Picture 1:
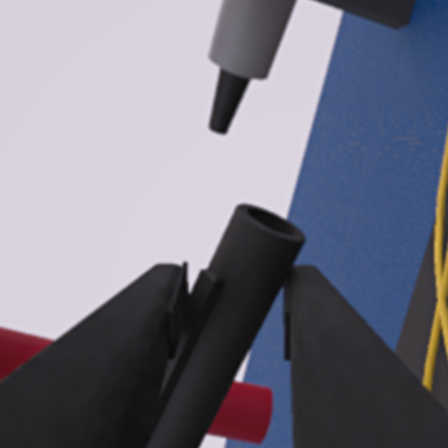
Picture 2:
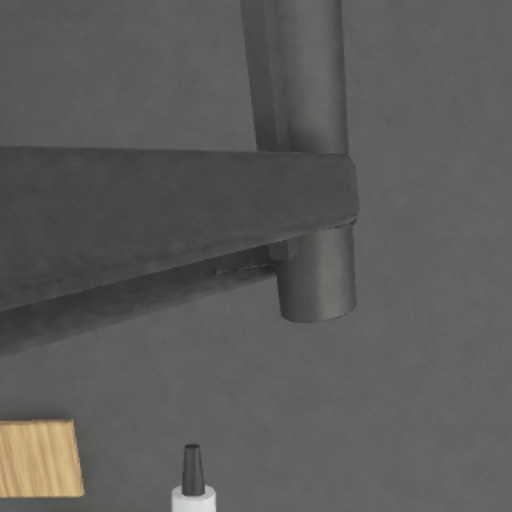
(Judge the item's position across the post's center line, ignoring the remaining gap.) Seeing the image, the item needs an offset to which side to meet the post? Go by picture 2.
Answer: The left
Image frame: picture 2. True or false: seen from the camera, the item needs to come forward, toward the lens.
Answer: True
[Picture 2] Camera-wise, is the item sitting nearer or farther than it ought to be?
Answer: farther
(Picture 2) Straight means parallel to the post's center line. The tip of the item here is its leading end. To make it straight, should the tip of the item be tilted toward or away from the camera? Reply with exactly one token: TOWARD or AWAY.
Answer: TOWARD
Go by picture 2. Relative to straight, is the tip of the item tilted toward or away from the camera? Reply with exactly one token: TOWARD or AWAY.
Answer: AWAY
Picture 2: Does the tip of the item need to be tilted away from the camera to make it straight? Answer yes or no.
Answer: no
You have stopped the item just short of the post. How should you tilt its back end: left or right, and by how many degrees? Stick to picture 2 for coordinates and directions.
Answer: Right, 9°
